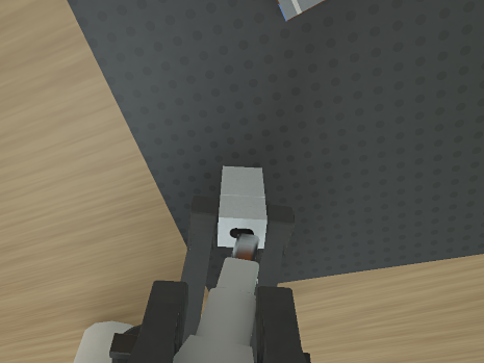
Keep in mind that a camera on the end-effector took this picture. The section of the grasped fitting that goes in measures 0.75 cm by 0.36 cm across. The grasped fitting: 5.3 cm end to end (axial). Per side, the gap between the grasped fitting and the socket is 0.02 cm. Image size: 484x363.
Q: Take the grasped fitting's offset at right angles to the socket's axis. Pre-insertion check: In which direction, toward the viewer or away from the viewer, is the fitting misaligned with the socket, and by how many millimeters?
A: Away from the viewer, 1.4 mm
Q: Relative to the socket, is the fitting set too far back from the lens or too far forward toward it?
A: Too far back from the lens, 1.4 mm.
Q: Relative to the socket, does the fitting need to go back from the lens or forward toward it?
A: Forward toward the lens, 1.4 mm.
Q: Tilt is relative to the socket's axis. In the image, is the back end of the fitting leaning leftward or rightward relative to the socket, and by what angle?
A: Leftward, 10°
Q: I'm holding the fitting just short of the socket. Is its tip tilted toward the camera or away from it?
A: Toward the camera.
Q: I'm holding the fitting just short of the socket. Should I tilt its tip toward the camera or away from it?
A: Away from the camera.
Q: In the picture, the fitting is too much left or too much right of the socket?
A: Too much right
